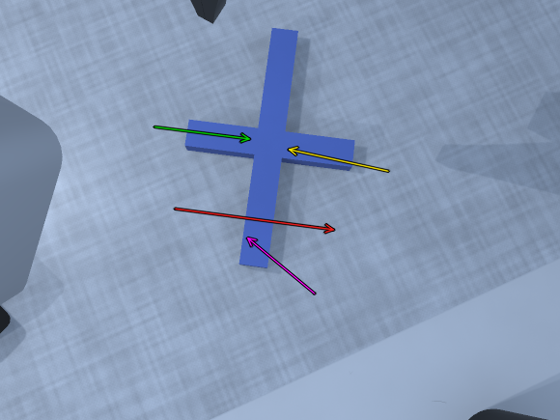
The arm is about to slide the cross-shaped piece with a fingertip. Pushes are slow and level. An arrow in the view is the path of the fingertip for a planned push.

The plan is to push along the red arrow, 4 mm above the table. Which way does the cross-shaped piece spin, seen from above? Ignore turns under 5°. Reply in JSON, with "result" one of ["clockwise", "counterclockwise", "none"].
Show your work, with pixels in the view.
The push goes from (175, 208) to (333, 229).
In the view, it goes mostly right.
The center of mass is at (269, 145).
The push's line passes below the center of mass.
Pushing right, below the center of mass, turns it counterclockwise.
Answer: {"result": "counterclockwise"}
